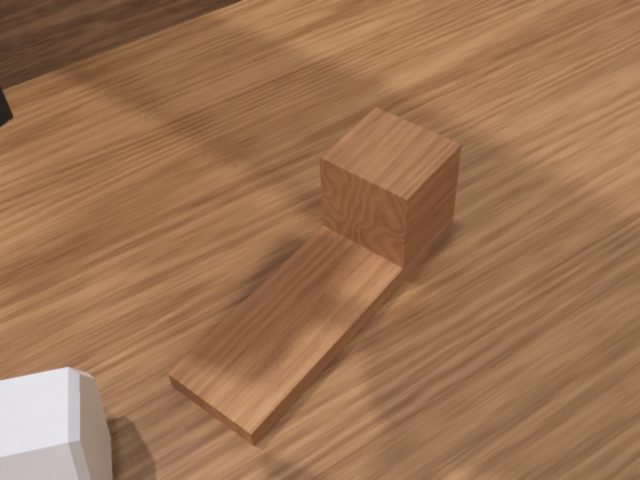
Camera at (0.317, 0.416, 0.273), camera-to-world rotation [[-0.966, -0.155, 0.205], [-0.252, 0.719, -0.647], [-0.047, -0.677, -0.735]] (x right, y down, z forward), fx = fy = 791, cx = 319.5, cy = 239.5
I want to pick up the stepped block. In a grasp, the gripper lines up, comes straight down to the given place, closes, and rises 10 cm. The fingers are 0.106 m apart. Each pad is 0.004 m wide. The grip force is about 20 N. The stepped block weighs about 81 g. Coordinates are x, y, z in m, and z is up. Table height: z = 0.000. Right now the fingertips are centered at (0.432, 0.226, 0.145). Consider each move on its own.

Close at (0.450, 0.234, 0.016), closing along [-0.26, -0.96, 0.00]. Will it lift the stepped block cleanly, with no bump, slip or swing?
No

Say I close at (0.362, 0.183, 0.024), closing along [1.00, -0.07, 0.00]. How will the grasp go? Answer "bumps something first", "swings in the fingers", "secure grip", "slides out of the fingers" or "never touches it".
slides out of the fingers
